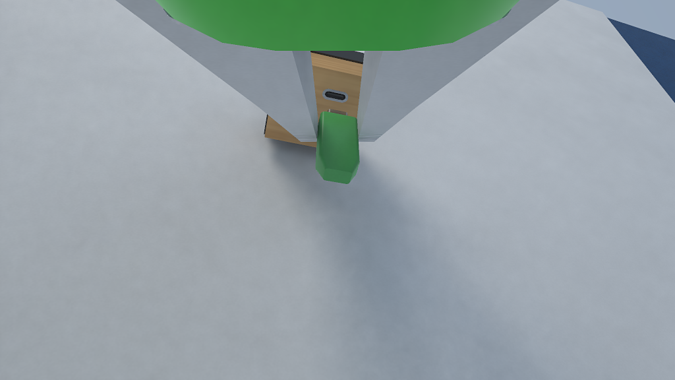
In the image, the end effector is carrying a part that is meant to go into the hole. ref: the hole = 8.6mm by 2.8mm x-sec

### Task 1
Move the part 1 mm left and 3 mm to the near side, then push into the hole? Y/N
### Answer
Yes. It's already straight, so go ahead.

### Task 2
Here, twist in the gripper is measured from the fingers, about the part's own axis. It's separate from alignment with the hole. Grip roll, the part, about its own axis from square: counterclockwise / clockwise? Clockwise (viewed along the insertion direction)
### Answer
Clockwise

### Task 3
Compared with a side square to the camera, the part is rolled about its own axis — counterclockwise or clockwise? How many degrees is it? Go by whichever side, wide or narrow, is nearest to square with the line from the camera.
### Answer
Clockwise, 13°

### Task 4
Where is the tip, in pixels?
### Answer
[337, 112]

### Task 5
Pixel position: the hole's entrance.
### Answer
[335, 95]

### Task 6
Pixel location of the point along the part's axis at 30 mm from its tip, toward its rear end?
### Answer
[337, 158]

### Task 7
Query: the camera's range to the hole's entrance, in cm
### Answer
19.0 cm

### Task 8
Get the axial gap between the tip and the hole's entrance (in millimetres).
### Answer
9 mm

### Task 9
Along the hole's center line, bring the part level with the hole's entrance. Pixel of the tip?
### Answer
[337, 101]

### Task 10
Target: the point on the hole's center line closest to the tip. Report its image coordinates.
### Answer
[335, 106]
